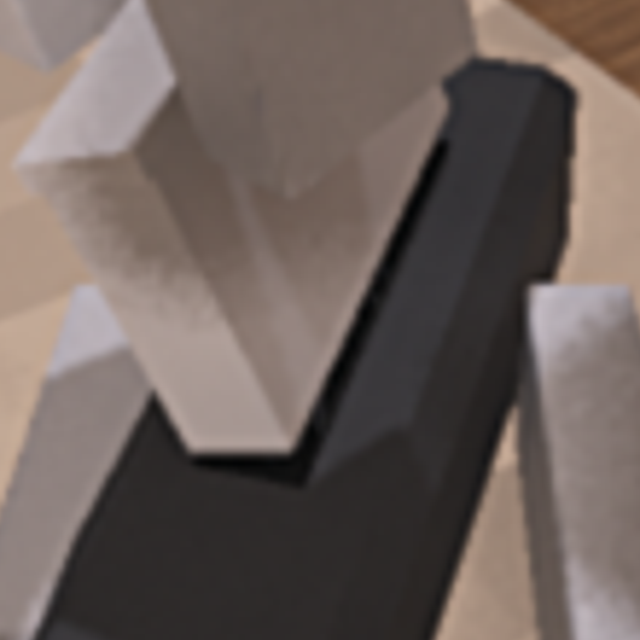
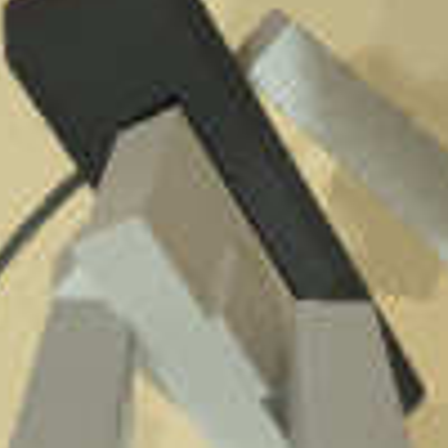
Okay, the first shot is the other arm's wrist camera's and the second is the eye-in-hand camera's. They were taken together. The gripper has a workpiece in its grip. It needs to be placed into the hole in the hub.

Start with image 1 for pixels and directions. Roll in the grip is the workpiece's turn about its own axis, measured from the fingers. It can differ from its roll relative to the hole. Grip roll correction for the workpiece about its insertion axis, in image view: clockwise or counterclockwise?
clockwise
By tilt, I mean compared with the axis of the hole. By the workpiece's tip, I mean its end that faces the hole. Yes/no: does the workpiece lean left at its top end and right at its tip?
yes
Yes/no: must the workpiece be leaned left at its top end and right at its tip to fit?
no
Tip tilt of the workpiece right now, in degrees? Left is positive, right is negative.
-16.8°
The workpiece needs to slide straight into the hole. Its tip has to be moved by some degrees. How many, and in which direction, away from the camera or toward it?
6.9 degrees, away from the camera.
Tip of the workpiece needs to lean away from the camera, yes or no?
Yes
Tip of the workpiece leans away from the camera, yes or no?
No
